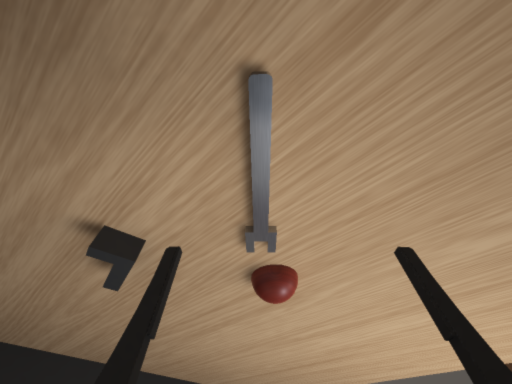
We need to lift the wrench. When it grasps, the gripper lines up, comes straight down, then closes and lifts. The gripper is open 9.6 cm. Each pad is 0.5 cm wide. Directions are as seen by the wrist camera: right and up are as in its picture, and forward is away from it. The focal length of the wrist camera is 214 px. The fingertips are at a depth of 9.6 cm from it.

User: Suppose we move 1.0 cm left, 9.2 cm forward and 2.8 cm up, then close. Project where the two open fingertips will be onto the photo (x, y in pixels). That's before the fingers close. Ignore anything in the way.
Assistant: (207, 189) and (316, 189)

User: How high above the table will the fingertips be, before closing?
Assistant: 0.4 cm

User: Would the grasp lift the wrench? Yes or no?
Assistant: Yes

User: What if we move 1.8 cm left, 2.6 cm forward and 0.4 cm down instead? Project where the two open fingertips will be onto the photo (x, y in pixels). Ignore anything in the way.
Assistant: (166, 244) and (333, 244)

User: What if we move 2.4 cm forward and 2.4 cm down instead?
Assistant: (196, 279) and (366, 280)
